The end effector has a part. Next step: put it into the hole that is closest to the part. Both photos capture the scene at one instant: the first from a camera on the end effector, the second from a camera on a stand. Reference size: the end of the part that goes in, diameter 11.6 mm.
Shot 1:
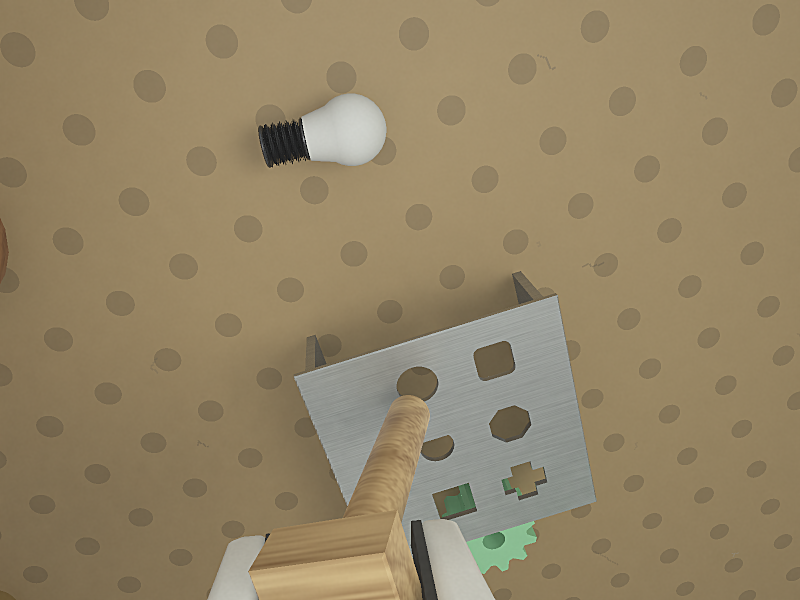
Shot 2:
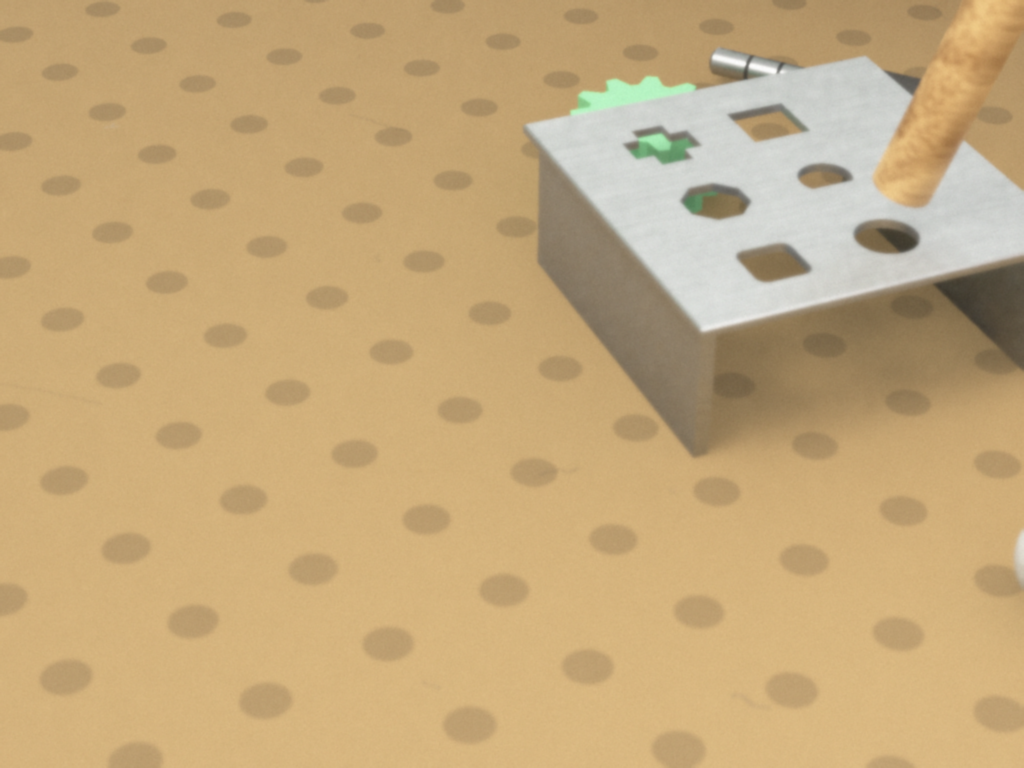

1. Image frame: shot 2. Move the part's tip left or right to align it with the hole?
Left
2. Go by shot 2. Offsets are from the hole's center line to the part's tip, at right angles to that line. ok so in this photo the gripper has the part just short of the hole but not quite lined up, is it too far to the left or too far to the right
too far to the right
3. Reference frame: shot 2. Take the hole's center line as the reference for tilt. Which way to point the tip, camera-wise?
Toward the camera.
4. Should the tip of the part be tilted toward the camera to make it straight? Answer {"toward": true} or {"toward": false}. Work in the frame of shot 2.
{"toward": true}
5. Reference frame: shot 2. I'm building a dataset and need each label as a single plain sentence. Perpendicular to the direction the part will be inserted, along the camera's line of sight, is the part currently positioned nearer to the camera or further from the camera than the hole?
It is positioned further from the camera.
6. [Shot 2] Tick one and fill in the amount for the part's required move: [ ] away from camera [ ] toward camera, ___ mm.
Toward camera, 5.6 mm
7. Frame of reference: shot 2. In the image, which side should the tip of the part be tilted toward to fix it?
Right
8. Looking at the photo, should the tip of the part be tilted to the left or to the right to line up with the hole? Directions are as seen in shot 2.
To the right.
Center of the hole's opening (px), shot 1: [417, 385]
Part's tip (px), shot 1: [409, 414]
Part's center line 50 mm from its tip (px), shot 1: [372, 521]
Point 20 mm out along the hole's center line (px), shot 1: [428, 424]
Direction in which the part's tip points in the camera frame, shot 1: [0.17, -0.26, 0.95]
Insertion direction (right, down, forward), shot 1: [-0.12, -0.39, 0.91]
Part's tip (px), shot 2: [901, 187]
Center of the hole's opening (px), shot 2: [886, 236]
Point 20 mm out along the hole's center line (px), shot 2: [897, 141]
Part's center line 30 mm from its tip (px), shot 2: [971, 56]
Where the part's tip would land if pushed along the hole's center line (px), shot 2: [897, 221]
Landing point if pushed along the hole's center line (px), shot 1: [406, 400]
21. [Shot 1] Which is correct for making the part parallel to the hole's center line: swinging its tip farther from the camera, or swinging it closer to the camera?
Closer
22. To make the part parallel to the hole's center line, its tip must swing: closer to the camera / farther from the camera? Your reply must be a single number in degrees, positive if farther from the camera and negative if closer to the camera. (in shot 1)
-11
